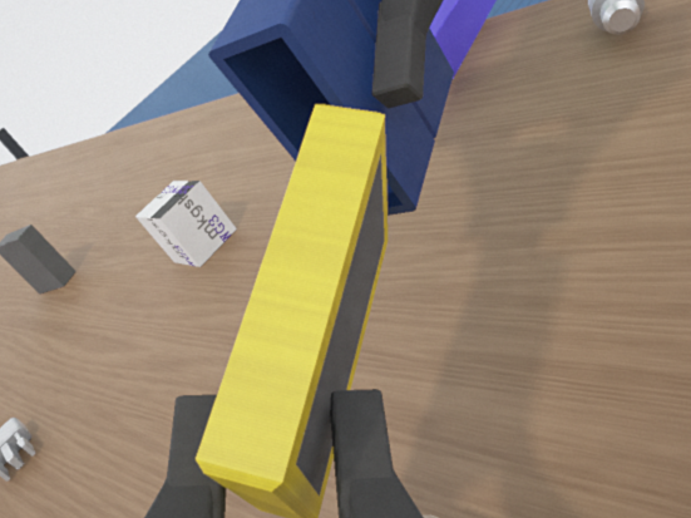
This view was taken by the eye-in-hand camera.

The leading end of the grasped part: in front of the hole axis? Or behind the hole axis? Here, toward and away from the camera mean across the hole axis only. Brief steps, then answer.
Leading end at (358, 176), hole at (319, 137)
Gap along the axis ≈ 4.9 mm
Pushed straight in, it lands at (364, 159)
Its miss has a component of 4.5 px away from the viewer
Scale that way ≈ 3.07 px/mm
Offset = 4.5 / 3.07 = 1.5 mm
Answer: Behind
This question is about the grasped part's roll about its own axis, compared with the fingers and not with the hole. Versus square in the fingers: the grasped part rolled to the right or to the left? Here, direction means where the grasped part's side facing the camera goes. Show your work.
Across its leading end, its midline runs from (335, 172) to (381, 180)
Square in the fingers, that would run from (335, 170) to (381, 182)
So it's rolled about 9° to the left
Answer: Left
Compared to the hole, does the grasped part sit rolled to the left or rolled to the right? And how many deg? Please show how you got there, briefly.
Across its leading end, its midline runs from (335, 172) to (381, 180)
Matched to the hole, that would run from (339, 179) to (378, 173)
So it's rolled about 30° to the right
Answer: Right, 30 degrees
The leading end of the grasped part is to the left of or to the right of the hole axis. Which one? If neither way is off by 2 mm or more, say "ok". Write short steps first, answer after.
Leading end at (358, 176), hole at (319, 137)
Gap along the axis ≈ 4.9 mm
Pushed straight in, it lands at (364, 159)
Its miss has a component of 49.3 px to the right
Scale that way ≈ 4.7 px/mm
Offset = 49.3 / 4.7 = 10.5 mm
Answer: Right
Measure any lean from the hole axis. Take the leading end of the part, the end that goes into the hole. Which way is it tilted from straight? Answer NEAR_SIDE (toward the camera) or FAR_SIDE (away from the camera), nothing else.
NEAR_SIDE
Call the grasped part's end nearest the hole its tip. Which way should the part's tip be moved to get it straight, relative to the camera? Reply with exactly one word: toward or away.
away
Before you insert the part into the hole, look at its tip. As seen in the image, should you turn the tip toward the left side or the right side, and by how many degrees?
The right side, 3 degrees
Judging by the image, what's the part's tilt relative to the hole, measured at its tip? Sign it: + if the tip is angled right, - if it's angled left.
-3°
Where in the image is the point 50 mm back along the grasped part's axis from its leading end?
(292, 406)
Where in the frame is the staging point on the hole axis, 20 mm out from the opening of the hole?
(290, 210)
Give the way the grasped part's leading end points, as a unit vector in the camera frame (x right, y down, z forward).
[0.26, -0.87, 0.42]
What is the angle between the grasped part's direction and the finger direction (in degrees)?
28 degrees
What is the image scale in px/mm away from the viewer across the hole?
3.1
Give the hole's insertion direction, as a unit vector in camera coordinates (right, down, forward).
[0.29, -0.80, 0.53]
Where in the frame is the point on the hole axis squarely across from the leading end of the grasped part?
(312, 154)
